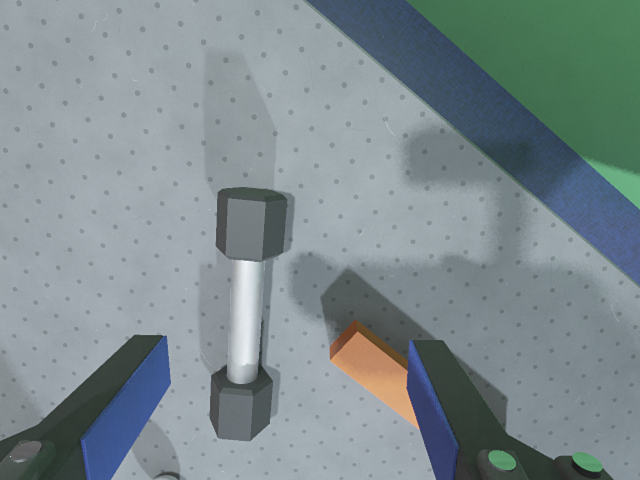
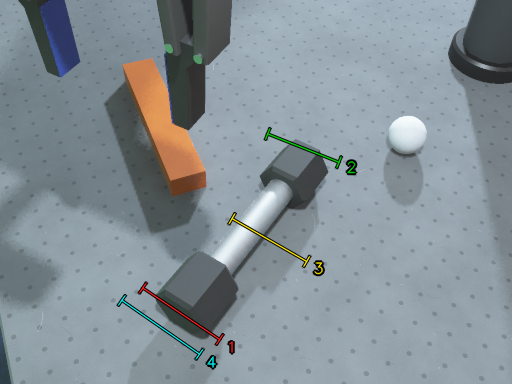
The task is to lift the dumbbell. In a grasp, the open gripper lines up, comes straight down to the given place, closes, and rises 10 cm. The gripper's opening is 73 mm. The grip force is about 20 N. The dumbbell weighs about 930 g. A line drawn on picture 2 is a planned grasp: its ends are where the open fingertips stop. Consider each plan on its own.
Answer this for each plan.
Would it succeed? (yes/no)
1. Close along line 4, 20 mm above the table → no
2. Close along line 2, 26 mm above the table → no
